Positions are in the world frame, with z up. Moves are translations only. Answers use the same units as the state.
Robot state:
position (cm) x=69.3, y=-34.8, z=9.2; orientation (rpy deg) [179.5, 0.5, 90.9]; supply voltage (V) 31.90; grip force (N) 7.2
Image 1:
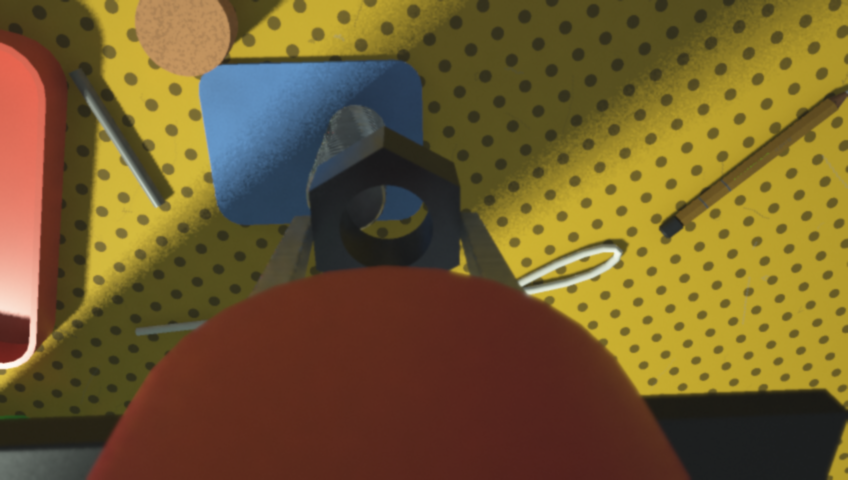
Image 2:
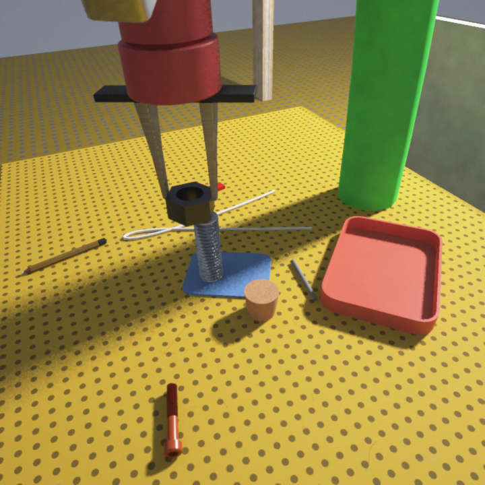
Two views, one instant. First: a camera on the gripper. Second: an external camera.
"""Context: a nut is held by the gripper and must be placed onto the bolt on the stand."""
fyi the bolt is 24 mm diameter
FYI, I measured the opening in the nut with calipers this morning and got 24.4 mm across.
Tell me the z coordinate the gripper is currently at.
9.2
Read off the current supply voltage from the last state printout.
31.90 V
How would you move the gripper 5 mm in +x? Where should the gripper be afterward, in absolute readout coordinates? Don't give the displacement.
x=69.8, y=-34.8, z=9.2
